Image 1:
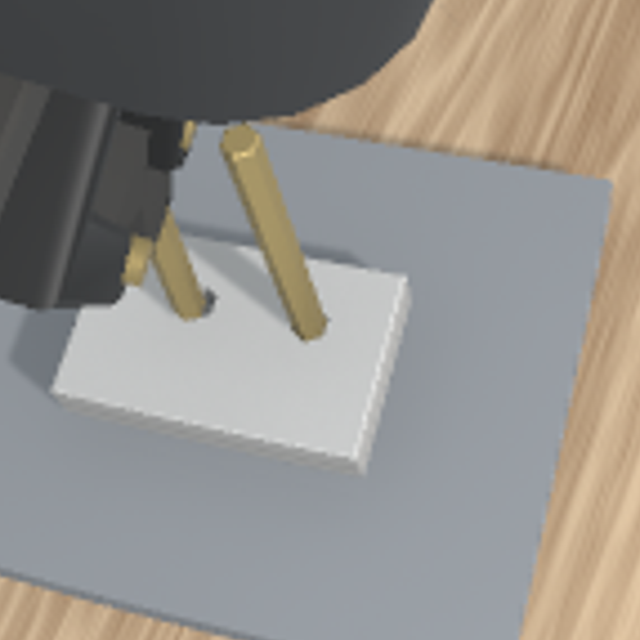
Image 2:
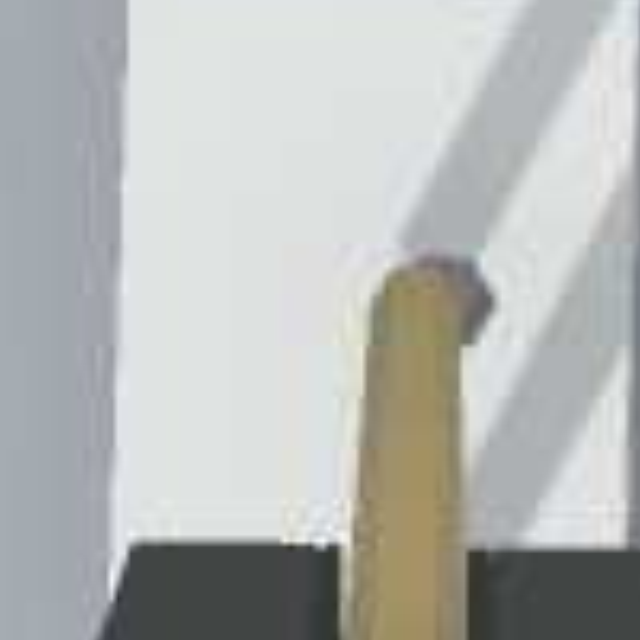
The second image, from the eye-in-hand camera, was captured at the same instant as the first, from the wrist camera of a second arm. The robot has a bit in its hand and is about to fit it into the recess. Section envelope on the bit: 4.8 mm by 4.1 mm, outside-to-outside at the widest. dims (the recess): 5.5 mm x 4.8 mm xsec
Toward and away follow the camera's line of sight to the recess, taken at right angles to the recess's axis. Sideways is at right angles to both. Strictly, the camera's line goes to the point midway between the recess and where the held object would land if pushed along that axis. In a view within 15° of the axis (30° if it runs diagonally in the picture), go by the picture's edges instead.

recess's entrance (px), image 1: x=198, y=302
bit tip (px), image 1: x=189, y=307
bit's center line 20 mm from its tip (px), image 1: x=162, y=240
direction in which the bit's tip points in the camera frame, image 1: [-0.01, 0.53, 0.85]
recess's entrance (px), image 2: x=445, y=302
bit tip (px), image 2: x=415, y=303
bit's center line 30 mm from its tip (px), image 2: x=406, y=604
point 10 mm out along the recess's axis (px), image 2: x=446, y=370
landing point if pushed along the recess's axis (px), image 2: x=415, y=293
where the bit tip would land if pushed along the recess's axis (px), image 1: x=192, y=312
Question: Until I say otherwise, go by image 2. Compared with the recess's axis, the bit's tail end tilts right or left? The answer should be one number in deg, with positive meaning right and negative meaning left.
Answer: 0
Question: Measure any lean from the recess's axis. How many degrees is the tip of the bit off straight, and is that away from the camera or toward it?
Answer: 4°, toward the camera
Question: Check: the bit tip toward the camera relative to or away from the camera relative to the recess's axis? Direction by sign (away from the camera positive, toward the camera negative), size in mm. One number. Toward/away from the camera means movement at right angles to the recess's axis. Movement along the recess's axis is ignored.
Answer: -0.4
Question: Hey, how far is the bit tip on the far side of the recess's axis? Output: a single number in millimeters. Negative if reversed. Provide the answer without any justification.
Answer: -0.4
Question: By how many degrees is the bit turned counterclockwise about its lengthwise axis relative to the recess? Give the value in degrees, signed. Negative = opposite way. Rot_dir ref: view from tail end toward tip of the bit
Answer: 1
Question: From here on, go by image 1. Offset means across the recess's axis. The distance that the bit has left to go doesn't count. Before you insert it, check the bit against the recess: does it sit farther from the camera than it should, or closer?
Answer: Closer
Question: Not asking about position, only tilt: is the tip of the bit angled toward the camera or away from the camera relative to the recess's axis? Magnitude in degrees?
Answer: away, 2 degrees
